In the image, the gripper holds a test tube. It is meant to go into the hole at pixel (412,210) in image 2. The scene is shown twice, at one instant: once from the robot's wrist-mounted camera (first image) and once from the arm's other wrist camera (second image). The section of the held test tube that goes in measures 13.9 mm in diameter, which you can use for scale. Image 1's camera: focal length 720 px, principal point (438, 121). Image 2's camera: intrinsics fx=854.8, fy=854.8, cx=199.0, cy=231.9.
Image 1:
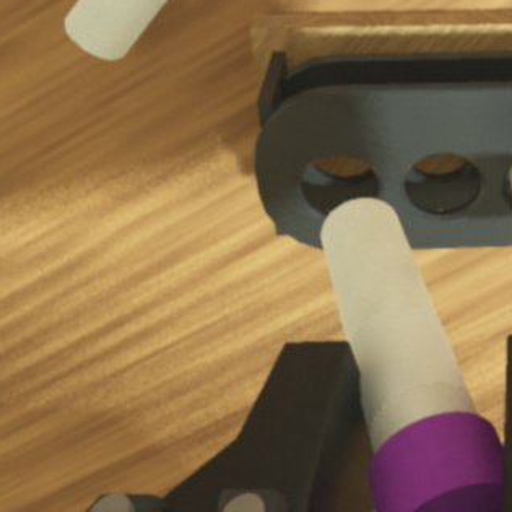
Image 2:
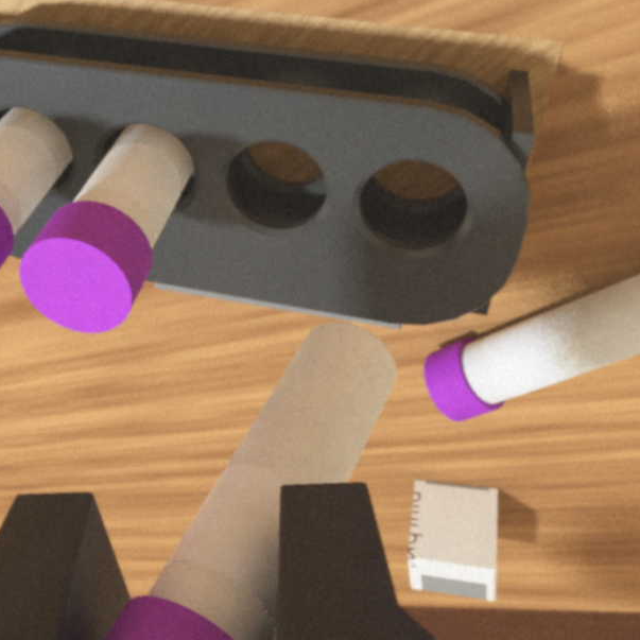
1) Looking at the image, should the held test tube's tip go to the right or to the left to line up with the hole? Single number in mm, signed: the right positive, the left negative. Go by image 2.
5.6
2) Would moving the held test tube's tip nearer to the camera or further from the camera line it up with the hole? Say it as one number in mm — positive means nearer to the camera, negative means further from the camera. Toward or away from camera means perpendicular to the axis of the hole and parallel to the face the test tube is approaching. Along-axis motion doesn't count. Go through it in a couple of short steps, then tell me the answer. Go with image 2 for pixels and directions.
Image 2: tip at (351, 356), hole at (412, 210)
Image 1: tip at (359, 227), hole at (340, 190)
Let g be the gap along the axis, d the offset away from image 2's camera, and s the offset to the right in image 2
s ≈ -5.6 mm
In image 2 it looks 21.9 mm out along the axis: 0.54 g + 0.84 d + 0.03 s = 21.9
In image 1 it looks 6.3 mm out along the axis: 0.61 g - 0.78 d + 0.12 s = 6.3
Solving: g = 24.7 mm, d = 10.4 mm
Final answer: 10.4
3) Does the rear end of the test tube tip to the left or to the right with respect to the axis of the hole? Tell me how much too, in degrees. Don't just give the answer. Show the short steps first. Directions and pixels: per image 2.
Tip at (351, 356)
30 mm back along its center line: (263, 517)
If it were straight, that would be at (320, 529)
The difference has a component of 58.9 px to the left
At about 8.56 px/mm, that's 58.9 / 8.56 = 6.9 mm
Its rear end leans asin(6.9 / 30) = 13° that way, so its tip points to the right
Final answer: Left, 13 deg
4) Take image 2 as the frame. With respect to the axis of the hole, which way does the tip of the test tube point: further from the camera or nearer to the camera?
Nearer
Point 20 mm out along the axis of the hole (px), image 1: (334, 254)
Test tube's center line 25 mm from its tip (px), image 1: (391, 327)
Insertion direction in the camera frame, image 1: [-0.06, -0.53, 0.85]
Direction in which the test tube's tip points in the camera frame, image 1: [-0.29, -0.47, 0.83]
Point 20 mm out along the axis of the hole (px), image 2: (402, 287)
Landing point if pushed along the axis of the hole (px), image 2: (369, 256)
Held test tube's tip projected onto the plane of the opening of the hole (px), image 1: (363, 149)
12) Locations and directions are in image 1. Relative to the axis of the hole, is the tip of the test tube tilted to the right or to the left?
Left
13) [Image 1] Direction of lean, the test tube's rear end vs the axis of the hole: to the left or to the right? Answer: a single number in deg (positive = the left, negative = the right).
-13
